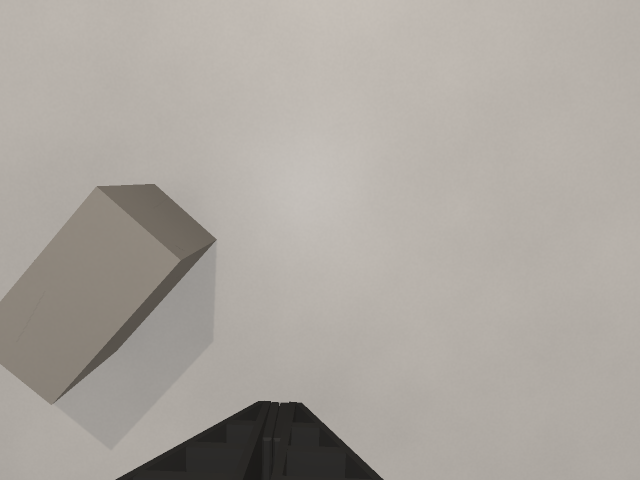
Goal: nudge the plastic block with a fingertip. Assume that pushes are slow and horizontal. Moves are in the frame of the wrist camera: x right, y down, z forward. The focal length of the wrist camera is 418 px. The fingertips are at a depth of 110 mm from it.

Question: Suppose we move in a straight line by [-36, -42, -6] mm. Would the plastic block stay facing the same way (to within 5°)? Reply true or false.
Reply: false
